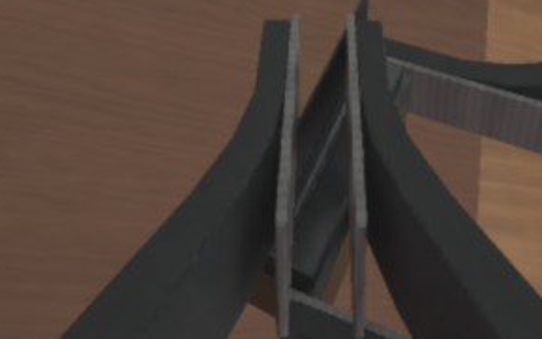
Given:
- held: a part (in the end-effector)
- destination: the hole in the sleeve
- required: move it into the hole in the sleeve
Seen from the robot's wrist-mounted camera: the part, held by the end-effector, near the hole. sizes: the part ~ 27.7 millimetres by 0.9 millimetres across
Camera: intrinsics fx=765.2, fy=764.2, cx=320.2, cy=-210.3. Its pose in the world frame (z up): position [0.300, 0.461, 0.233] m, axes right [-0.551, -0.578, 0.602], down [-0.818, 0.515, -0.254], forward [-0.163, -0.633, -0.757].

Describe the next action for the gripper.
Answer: It's lined up and straight, so push it straight in.
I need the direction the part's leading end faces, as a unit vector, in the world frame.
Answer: [-0.73, 0.00, -0.68]
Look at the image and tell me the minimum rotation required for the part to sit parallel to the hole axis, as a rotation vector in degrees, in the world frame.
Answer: [0, 0, 0]
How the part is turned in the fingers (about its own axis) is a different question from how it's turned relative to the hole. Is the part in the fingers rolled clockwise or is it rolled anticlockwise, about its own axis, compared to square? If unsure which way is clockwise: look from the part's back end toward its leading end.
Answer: clockwise
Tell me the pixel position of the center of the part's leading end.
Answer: (329, 139)
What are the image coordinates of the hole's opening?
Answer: (330, 145)
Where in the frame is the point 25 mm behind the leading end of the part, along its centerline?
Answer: (332, 59)
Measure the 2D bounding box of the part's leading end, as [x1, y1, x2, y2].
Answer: [291, 72, 363, 216]
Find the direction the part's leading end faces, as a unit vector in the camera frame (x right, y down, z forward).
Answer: [-0.01, 0.77, 0.63]
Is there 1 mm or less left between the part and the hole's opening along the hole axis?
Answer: no
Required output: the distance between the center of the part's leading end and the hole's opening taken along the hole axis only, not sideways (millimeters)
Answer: 2.6 mm
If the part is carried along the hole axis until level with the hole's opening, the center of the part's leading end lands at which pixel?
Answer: (329, 146)
